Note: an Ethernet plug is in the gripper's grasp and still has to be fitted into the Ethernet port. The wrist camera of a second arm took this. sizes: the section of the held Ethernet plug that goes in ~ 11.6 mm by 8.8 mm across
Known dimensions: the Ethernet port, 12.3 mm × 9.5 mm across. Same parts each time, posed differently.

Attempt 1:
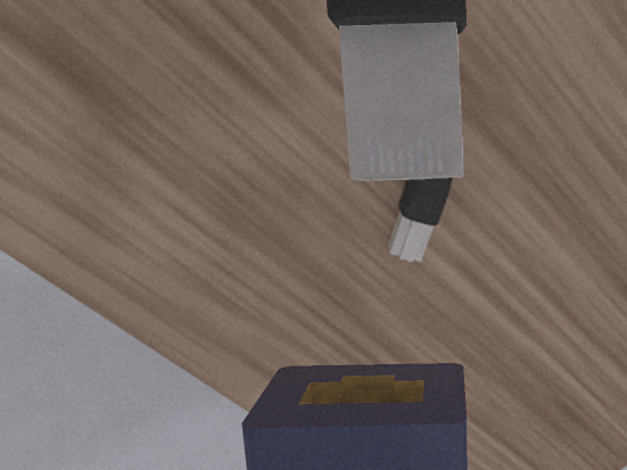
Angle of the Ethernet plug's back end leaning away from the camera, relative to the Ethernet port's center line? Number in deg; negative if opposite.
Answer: 5
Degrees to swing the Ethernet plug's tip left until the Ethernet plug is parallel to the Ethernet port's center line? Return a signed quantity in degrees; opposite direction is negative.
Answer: 1
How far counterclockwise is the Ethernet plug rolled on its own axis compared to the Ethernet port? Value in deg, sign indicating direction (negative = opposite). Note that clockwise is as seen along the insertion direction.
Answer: -2

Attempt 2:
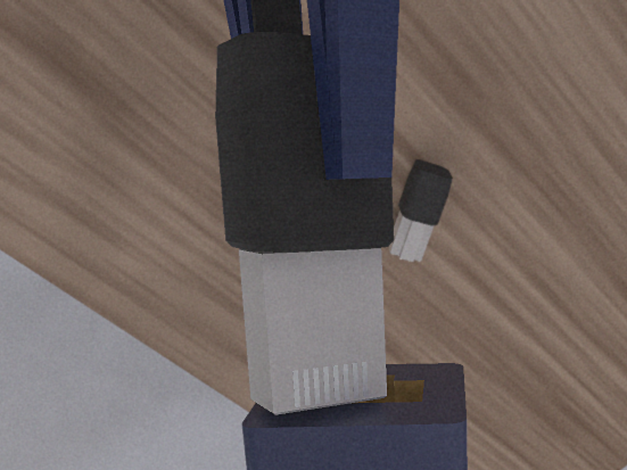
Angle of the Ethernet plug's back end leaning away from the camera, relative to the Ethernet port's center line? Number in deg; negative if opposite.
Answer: 4
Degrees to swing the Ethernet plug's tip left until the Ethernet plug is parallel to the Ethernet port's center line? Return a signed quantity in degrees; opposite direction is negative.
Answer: -1
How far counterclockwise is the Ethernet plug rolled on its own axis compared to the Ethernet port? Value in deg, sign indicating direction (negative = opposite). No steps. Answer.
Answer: 31
